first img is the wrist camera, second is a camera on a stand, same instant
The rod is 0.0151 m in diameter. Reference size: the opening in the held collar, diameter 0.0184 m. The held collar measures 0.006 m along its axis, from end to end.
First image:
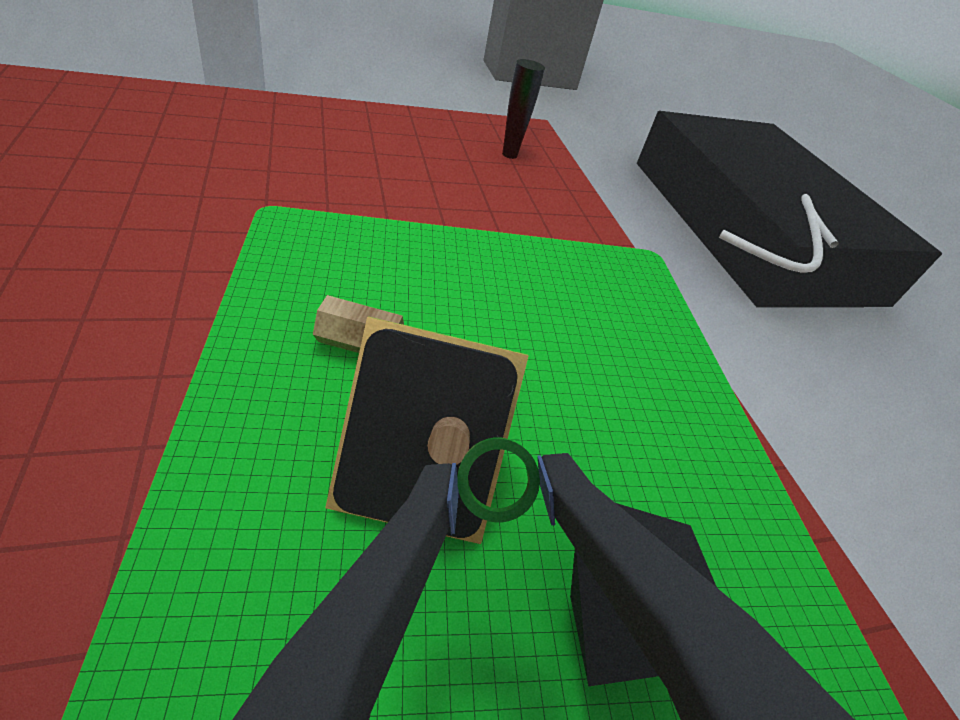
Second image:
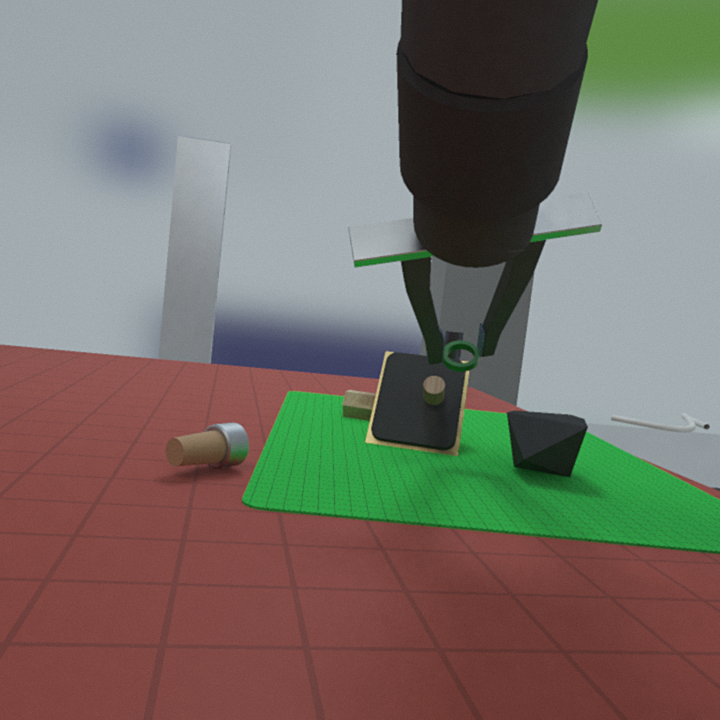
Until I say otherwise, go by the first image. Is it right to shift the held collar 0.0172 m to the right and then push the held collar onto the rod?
Not yet. That move goes the wrong way. Tilt the held collar's back end 10° away from the viewer, pivoting on its leading end. Move the held collar 0.0172 m to the left. Then push it straight on.

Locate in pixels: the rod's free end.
(448, 446)

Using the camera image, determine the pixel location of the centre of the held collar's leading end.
(497, 477)

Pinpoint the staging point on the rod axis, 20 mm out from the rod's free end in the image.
(444, 462)

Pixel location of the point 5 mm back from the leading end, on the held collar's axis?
(498, 480)

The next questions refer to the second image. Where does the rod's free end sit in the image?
(434, 384)

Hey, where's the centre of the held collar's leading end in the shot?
(460, 359)

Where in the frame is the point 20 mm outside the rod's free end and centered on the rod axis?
(434, 369)

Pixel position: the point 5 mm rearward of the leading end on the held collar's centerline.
(460, 353)

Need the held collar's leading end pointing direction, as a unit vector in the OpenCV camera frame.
[0.08, 0.70, 0.71]

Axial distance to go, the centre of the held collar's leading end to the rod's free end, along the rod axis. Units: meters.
0.0320 m

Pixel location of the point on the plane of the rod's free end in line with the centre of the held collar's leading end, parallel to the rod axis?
(458, 384)

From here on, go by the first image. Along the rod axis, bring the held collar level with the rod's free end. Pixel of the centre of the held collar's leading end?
(495, 449)

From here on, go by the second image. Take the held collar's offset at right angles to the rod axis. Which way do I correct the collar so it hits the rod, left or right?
left
